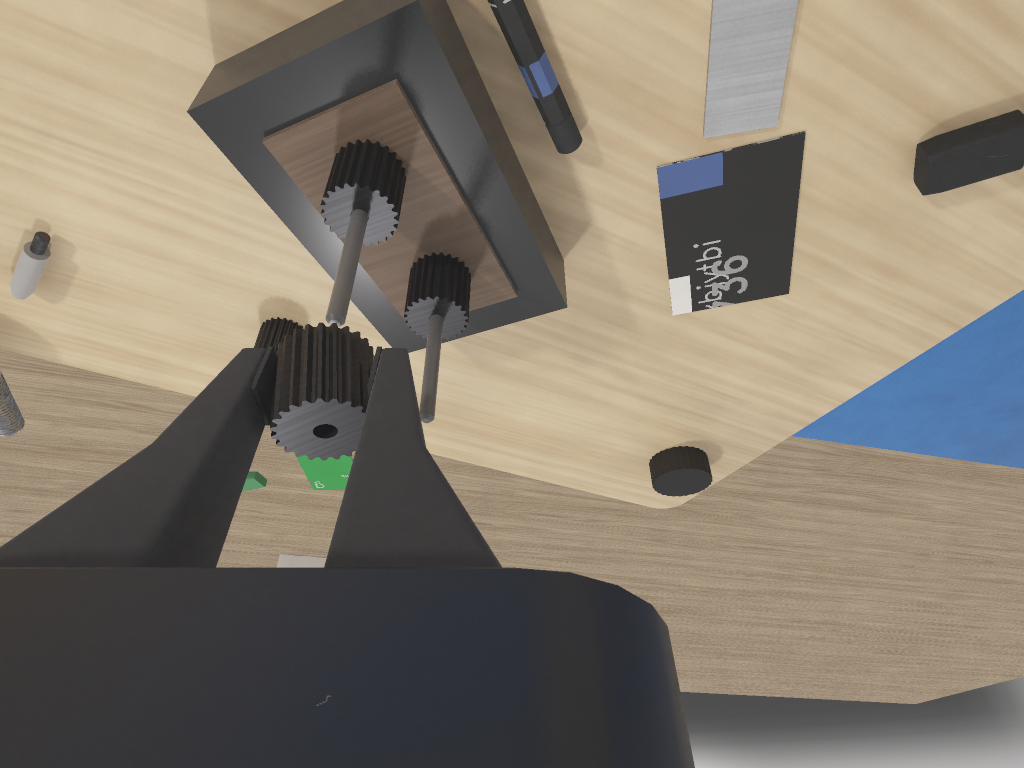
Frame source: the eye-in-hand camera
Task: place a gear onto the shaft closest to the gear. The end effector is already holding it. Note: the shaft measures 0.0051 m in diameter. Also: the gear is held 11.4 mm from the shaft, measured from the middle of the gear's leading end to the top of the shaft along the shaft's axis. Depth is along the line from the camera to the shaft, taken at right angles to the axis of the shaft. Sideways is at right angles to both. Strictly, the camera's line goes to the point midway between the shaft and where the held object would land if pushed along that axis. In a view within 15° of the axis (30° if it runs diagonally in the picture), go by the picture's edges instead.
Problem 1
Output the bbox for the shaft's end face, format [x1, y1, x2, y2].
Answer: [329, 319, 339, 326]
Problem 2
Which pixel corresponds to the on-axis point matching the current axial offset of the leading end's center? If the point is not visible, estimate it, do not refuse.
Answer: (326,356)
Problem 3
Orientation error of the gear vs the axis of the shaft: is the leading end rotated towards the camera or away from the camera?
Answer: Away
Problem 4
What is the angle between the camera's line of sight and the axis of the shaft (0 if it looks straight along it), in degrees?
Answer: 49.0
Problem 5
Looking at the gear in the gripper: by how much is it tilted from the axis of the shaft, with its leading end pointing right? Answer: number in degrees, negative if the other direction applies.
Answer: -8.8
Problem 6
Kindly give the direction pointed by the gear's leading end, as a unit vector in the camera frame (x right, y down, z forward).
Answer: [-0.18, -0.76, 0.63]
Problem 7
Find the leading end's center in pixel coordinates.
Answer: (326,356)
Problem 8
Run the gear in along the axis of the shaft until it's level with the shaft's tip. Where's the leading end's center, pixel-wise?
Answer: (334,323)
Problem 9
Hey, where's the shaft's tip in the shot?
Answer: (334,323)
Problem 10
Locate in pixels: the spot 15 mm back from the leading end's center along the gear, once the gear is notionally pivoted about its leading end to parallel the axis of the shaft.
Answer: (314,404)
